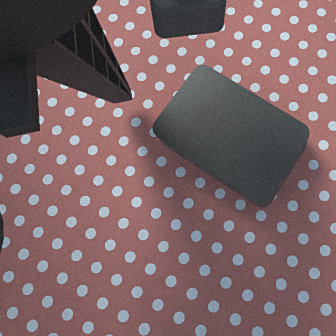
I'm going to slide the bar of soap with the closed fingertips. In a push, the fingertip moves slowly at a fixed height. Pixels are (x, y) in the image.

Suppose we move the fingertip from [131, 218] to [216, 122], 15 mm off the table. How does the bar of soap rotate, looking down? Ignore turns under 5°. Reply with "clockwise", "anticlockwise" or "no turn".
clockwise
